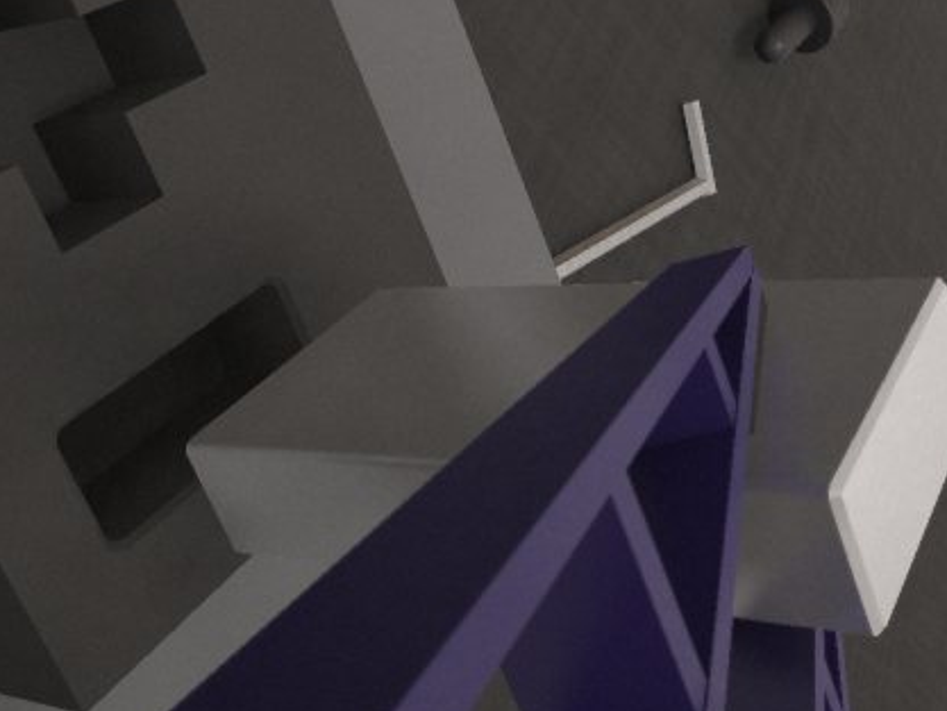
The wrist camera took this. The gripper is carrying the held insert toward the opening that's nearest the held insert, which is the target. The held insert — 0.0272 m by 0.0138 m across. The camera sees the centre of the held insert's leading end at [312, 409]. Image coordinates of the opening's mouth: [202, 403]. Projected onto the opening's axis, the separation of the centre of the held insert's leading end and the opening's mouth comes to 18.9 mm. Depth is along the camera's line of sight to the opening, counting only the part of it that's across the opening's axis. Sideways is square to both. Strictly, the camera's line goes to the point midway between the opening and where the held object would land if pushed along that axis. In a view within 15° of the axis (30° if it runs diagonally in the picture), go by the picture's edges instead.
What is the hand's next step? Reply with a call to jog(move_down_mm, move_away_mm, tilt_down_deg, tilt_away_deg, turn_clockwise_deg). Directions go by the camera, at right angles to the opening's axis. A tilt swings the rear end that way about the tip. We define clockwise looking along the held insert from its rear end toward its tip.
jog(-0.1, -0.1, 0, 0, 0)

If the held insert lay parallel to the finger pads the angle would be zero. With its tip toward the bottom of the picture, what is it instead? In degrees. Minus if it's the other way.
0
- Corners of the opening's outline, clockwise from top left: [55, 435], [276, 278], [321, 377], [116, 550]
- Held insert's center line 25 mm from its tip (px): [480, 417]
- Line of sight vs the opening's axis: 35°
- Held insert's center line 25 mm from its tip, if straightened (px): [480, 417]
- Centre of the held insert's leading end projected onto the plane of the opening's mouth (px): [203, 404]
